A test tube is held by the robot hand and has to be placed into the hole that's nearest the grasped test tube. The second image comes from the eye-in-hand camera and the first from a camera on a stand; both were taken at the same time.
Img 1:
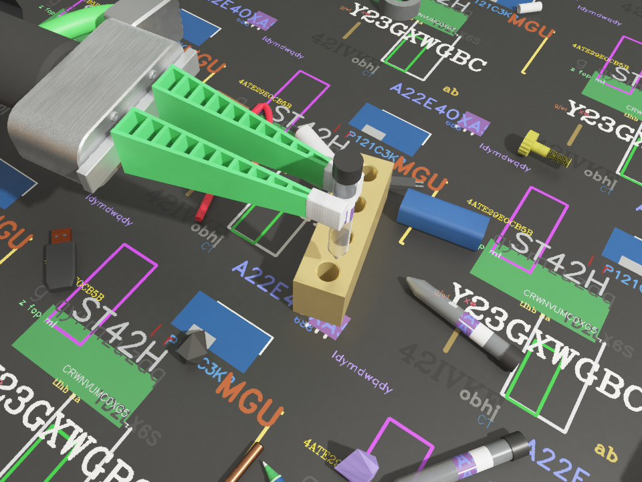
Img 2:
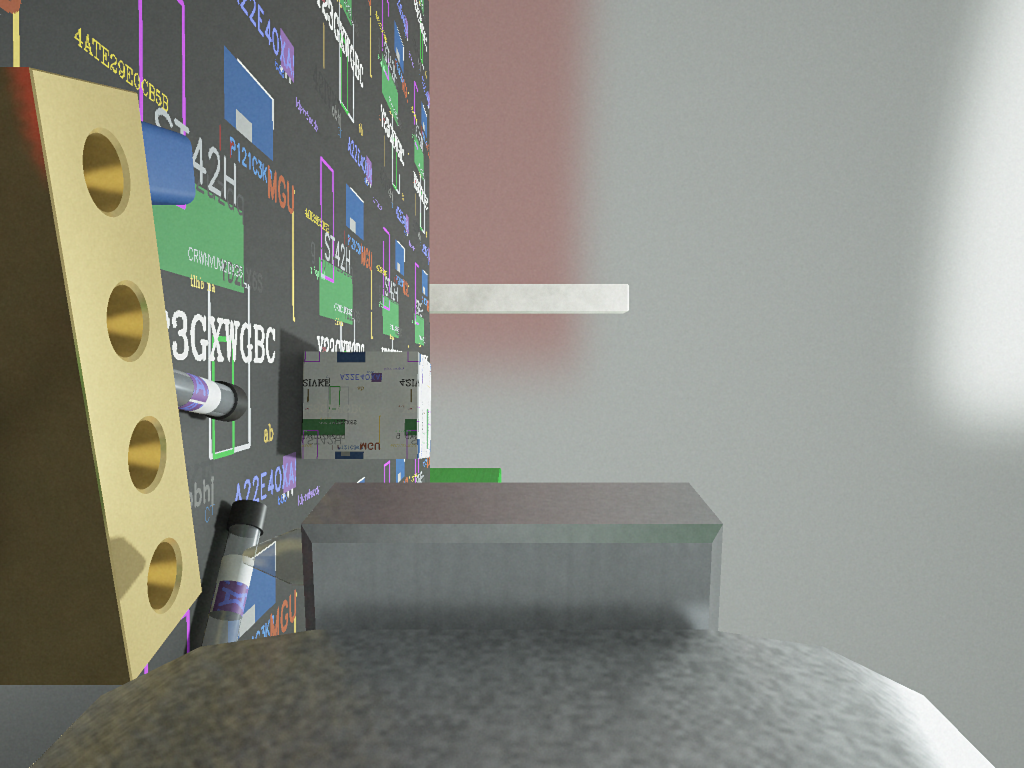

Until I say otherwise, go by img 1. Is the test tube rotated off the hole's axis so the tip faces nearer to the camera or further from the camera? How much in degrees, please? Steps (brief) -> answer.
If it were straight, the test tube would be seen about 31° from end-on
It's seen about 31° from end-on
Its rear end leans 31 - 31 = 0°
Final answer: 0°
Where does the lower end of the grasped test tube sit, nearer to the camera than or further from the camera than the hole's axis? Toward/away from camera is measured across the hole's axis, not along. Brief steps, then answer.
Img 1: tip at [336, 256], hole at [327, 271]
Img 2: tip at [244, 556], hole at [165, 575]
Let g be the gap along the axis, d the offset away from img 1's camera, and s the offset to the right in img 1
s ≈ 4.2 mm
In img 1 it looks 8.6 mm out along the axis: 0.5 g + 0.87 d - 0.01 s = 8.6
In img 2 it looks 14.7 mm out along the axis: 0.91 g - 0.29 d + 0.3 s = 14.7
Solving: g = 15.2 mm, d = 1.2 mm
Final answer: Further
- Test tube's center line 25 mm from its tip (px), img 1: [339, 233]
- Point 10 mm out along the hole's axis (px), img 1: [328, 262]
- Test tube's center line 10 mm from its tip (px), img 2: [292, 556]
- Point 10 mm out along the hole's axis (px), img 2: [214, 575]
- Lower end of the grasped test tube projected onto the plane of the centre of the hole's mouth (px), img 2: [172, 556]
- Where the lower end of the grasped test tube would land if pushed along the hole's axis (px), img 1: [335, 270]
